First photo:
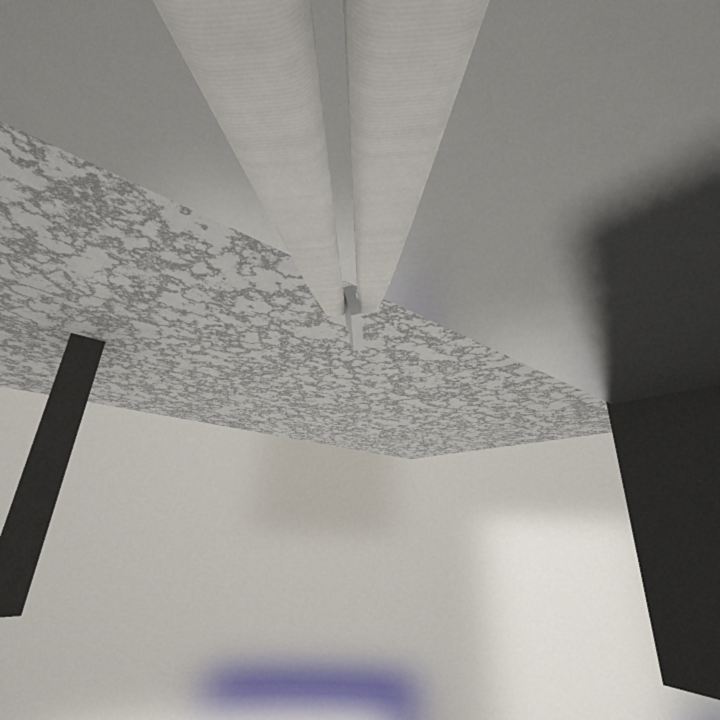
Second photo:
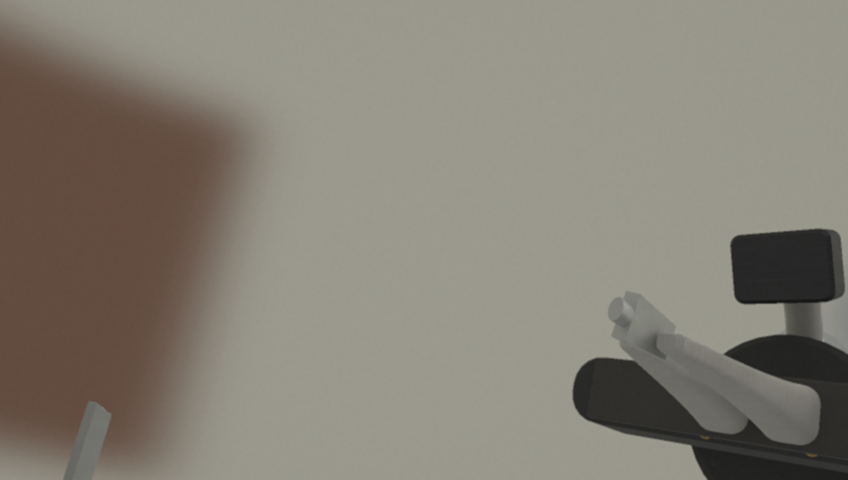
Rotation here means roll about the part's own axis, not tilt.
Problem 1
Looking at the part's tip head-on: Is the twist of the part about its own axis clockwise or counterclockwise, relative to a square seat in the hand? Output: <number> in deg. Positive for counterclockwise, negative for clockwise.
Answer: -10

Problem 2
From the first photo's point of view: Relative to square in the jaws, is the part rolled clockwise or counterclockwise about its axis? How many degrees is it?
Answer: 10 degrees counterclockwise
